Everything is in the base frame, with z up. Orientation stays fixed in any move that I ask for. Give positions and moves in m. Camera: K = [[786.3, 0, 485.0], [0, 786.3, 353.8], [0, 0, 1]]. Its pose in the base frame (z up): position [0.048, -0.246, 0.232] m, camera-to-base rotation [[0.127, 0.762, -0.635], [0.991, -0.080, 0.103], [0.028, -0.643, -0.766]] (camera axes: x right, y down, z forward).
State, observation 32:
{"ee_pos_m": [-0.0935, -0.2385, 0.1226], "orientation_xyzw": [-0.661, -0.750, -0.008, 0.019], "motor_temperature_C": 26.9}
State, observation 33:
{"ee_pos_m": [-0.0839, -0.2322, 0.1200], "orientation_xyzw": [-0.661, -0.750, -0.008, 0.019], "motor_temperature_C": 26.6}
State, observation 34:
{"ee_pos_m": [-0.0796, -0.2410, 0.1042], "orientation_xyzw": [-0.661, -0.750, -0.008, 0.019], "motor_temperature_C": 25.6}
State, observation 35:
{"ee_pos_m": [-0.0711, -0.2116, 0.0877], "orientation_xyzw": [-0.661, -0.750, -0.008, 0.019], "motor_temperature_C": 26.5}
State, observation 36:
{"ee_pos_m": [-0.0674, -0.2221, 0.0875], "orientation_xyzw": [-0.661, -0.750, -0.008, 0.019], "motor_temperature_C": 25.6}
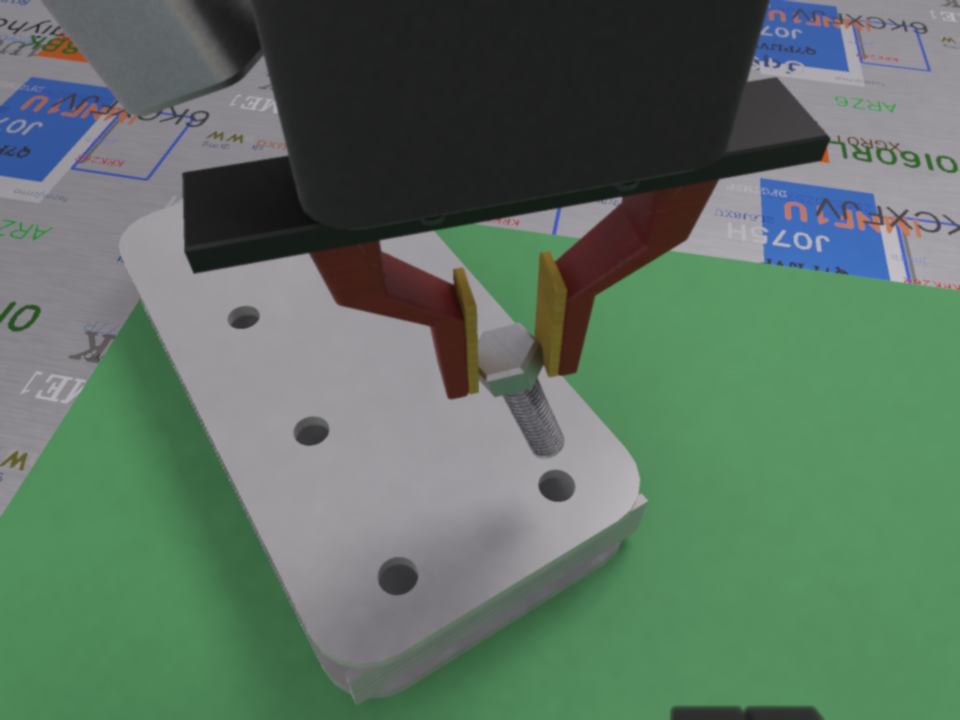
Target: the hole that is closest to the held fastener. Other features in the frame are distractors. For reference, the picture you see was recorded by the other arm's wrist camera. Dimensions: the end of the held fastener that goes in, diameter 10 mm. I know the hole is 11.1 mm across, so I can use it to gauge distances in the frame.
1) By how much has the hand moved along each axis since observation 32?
[0.0261, 0.0164, -0.0351]

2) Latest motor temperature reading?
25.6 C

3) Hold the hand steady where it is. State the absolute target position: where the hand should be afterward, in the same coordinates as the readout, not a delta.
[-0.0674, -0.2221, 0.0875]

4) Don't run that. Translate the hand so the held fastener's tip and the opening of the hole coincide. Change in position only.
[-0.0008, 0.0052, -0.0244]
